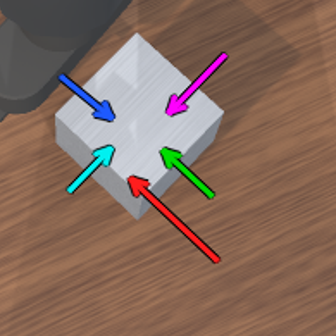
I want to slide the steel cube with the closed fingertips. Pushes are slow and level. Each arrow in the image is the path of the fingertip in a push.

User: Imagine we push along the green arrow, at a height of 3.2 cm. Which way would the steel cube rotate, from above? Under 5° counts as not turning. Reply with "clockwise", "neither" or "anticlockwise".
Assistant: neither
